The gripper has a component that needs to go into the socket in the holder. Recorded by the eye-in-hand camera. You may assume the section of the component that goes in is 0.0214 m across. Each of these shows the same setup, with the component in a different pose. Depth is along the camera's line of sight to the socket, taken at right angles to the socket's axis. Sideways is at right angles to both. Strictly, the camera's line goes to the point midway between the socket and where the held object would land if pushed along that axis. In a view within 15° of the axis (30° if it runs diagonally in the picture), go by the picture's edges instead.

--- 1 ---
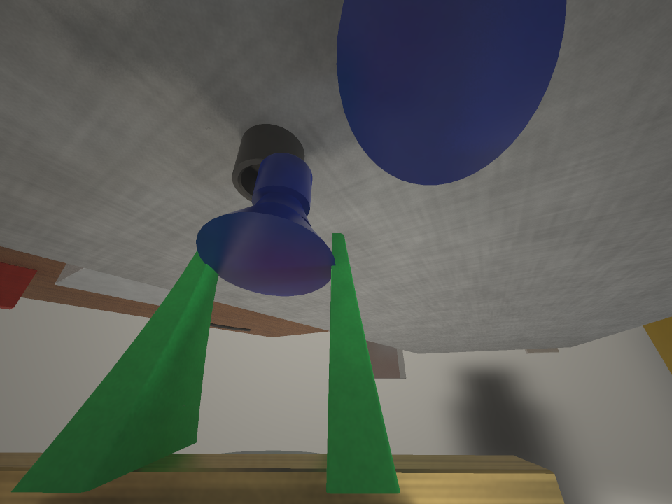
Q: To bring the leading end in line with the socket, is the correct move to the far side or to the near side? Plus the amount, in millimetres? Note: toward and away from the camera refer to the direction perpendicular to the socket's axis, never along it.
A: Far side, 11 mm
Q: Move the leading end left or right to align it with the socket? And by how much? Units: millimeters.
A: Left, 7 mm
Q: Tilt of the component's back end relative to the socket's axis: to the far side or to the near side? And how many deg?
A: Near side, 1.3°
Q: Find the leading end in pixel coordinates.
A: (286, 173)
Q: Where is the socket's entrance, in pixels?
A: (268, 186)

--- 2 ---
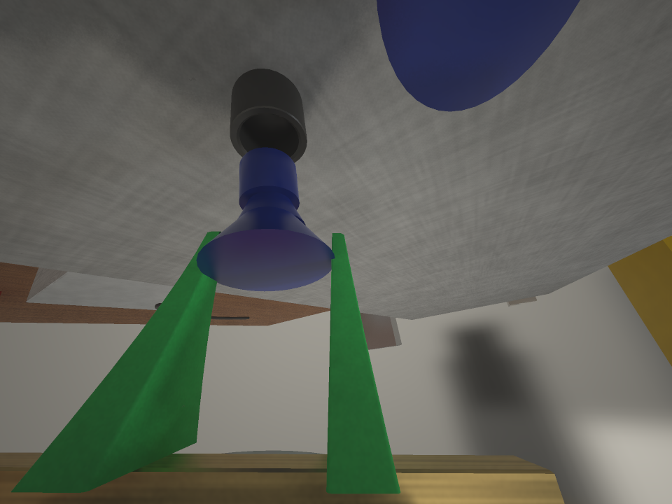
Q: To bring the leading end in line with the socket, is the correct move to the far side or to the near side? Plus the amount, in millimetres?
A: Near side, 2 mm
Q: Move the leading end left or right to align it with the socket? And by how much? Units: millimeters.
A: Right, 1 mm
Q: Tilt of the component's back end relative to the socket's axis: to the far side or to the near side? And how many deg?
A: Far side, 1.1°
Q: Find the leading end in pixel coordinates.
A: (268, 167)
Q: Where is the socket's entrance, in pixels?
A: (270, 142)

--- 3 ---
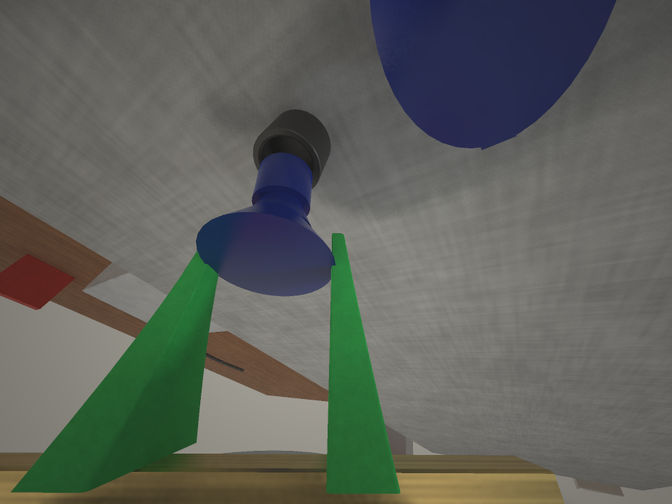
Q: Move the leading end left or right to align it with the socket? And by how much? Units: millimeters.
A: Left, 2 mm
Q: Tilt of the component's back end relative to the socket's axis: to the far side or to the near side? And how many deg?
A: Far side, 4.8°
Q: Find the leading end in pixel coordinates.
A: (286, 173)
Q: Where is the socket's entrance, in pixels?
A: (286, 165)

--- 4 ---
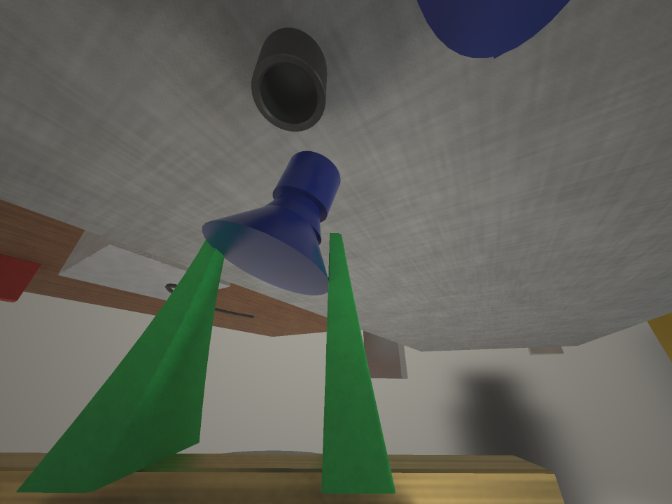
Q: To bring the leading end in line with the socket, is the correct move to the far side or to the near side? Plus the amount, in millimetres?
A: Near side, 9 mm
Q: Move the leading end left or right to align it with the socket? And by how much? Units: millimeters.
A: Left, 14 mm
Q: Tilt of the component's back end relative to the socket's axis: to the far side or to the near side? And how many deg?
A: Far side, 7.9°
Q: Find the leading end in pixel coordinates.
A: (315, 172)
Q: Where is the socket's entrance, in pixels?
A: (289, 98)

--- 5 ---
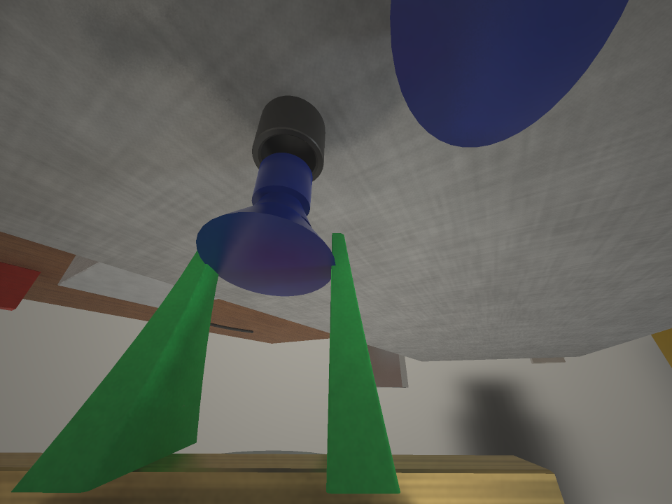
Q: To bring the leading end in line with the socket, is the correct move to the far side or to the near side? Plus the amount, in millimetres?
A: 0 mm
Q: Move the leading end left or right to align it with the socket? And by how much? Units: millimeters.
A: 0 mm
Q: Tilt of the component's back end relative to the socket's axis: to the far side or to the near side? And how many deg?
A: 0.0°
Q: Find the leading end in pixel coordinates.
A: (286, 173)
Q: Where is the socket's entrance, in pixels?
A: (288, 161)

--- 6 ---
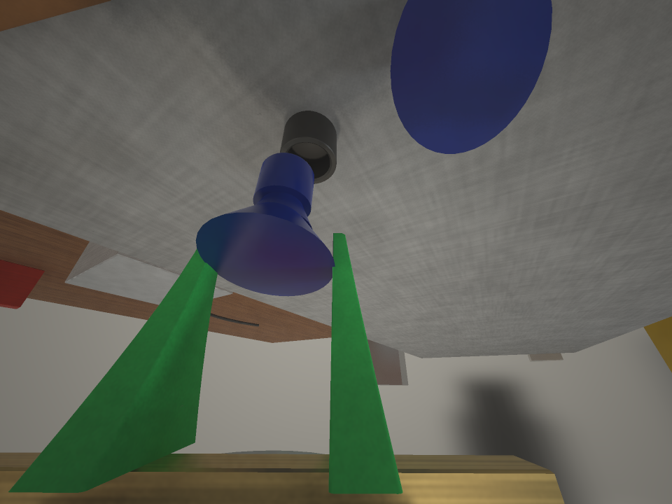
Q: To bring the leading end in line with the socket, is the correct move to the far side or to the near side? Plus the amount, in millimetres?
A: Far side, 15 mm
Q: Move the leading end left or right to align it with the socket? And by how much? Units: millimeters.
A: Right, 8 mm
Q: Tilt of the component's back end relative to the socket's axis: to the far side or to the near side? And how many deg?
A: Far side, 0.3°
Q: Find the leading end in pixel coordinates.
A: (288, 173)
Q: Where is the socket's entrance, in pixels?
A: (308, 163)

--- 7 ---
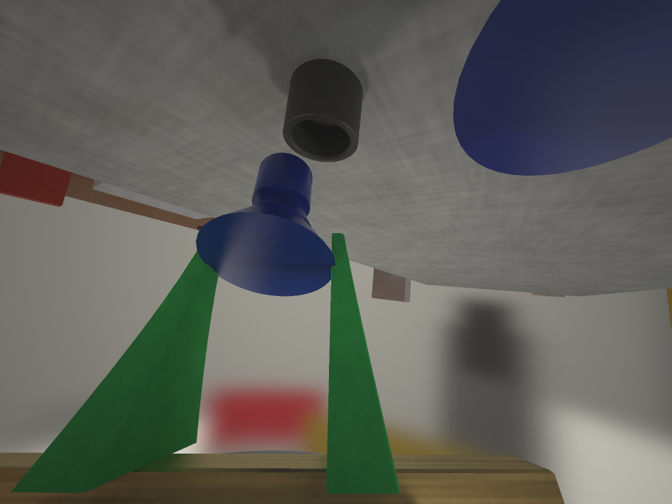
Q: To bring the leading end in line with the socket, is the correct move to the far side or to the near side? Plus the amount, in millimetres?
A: Near side, 7 mm
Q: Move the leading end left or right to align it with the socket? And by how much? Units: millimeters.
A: Right, 12 mm
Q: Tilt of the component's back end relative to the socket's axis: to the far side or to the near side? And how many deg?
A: Near side, 21.0°
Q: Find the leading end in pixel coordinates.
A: (286, 173)
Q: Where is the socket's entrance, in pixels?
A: (320, 142)
